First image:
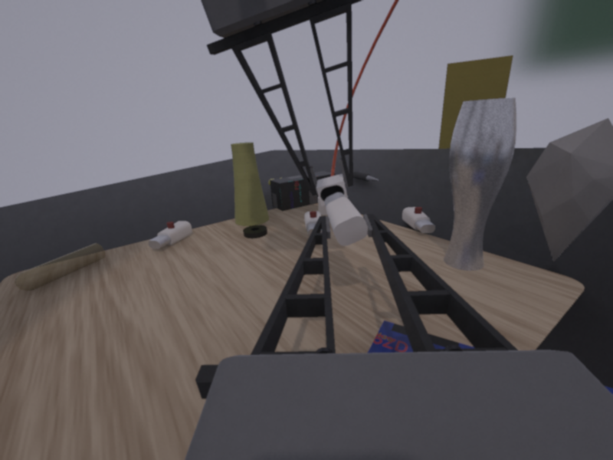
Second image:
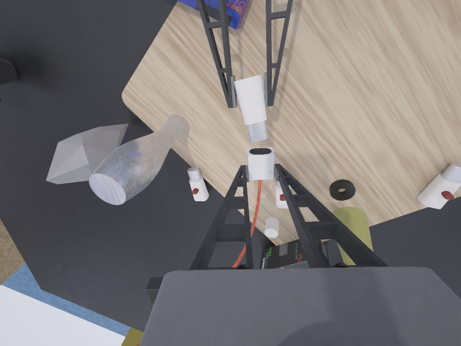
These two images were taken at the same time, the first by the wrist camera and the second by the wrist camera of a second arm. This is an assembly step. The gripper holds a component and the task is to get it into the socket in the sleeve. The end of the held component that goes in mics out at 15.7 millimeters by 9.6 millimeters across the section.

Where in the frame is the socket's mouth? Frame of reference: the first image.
(332, 193)
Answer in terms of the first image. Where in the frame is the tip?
(334, 199)
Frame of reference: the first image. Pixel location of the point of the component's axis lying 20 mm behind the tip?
(340, 211)
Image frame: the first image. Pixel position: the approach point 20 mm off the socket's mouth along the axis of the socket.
(332, 202)
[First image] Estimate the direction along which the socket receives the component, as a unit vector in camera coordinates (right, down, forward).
[0.08, -0.42, 0.91]
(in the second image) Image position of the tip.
(258, 139)
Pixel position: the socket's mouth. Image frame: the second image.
(260, 151)
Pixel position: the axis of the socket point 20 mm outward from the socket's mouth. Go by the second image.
(260, 128)
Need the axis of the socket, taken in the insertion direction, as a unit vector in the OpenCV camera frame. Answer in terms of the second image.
[0.06, 0.86, 0.51]
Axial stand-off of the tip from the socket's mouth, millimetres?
9.7 mm
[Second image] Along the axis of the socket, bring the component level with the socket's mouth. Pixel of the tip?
(258, 150)
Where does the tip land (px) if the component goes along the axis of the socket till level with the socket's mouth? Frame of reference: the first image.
(334, 195)
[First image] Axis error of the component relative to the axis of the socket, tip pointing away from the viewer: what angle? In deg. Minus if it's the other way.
-5
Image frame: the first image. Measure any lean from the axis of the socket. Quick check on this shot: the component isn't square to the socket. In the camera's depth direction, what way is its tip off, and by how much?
Toward the camera, 5°
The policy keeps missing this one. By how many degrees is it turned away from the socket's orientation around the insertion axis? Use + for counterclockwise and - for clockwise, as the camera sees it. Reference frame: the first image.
9°
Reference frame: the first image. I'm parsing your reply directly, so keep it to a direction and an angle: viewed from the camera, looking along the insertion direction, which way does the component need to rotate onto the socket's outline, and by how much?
clockwise 9°
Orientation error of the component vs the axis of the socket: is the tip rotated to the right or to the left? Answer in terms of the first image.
left
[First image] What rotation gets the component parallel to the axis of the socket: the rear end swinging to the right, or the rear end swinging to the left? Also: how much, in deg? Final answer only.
12° left
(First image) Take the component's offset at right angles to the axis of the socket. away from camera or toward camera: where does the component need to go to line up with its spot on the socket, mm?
toward camera, 1.7 mm
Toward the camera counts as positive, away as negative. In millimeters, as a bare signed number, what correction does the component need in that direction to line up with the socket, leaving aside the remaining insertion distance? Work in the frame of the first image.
1.7
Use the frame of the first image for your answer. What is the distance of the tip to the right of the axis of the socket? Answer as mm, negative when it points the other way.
1.5
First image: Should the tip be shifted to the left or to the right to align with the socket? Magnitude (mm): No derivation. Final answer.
1.5 mm left
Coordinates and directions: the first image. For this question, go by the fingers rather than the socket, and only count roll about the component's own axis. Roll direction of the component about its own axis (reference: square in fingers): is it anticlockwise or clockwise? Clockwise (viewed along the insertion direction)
anticlockwise
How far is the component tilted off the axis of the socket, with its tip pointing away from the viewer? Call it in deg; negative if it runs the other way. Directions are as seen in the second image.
-7
